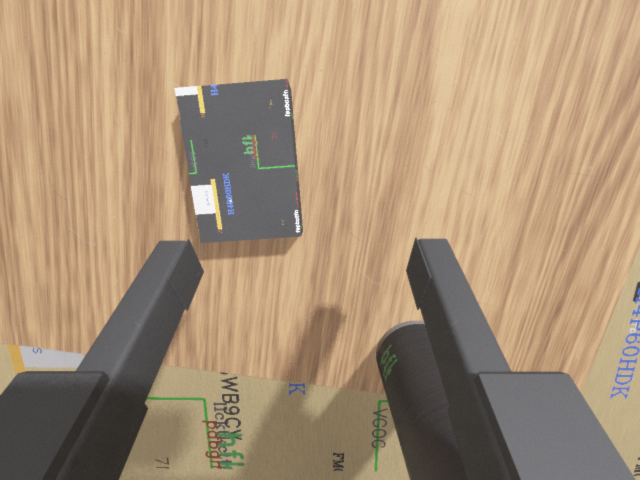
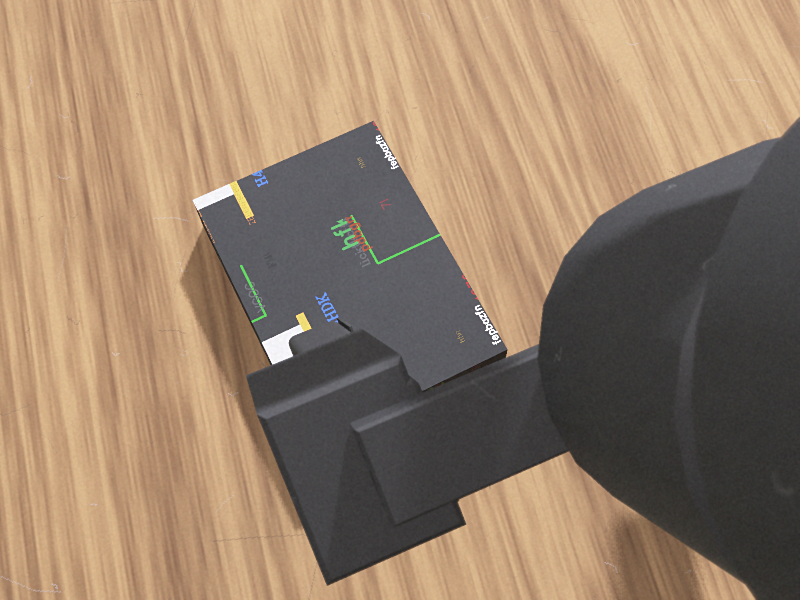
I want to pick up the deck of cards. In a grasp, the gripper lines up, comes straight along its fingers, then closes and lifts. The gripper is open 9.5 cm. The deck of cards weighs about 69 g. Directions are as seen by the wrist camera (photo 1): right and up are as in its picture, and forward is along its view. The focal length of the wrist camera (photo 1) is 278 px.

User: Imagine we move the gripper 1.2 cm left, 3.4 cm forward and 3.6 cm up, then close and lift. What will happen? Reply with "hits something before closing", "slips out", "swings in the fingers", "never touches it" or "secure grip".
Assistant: hits something before closing

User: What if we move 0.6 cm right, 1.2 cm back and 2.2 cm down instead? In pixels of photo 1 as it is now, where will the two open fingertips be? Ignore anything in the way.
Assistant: (199, 313) and (435, 312)
